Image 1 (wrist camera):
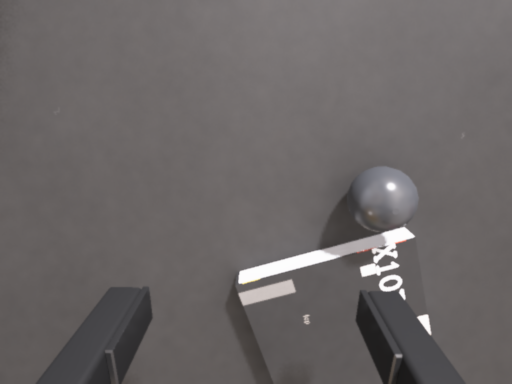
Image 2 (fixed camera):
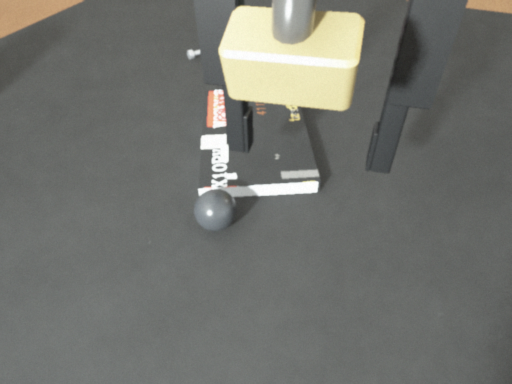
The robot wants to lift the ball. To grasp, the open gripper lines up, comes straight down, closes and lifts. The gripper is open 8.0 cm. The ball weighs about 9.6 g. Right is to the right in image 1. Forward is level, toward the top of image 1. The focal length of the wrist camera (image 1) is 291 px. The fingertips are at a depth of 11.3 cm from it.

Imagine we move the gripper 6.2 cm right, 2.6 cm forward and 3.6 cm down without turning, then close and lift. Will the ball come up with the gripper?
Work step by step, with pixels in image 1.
Open fingertips: (301, 207) and (468, 209)
Their height above the table: 1.8 cm
Way in: clear.
The fingers overlap it by 1.4 cm from their tips.
Width at the pads: 3.0 cm
Once gripped, the pads press on it about 10° from head-on.
Weight: about 9.6 g
Center of mass: (381, 199), 0.4 cm horizontally from the middle of where it's gripped
The pads can hold that.
Answer: Yes.
